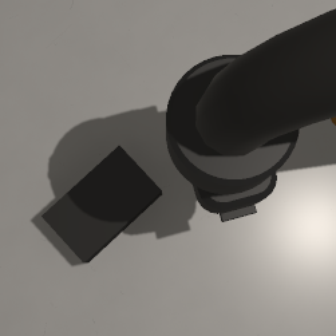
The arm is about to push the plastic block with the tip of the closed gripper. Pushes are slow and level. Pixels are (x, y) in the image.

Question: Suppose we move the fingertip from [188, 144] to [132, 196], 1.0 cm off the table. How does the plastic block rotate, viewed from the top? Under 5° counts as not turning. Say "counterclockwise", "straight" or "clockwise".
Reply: clockwise
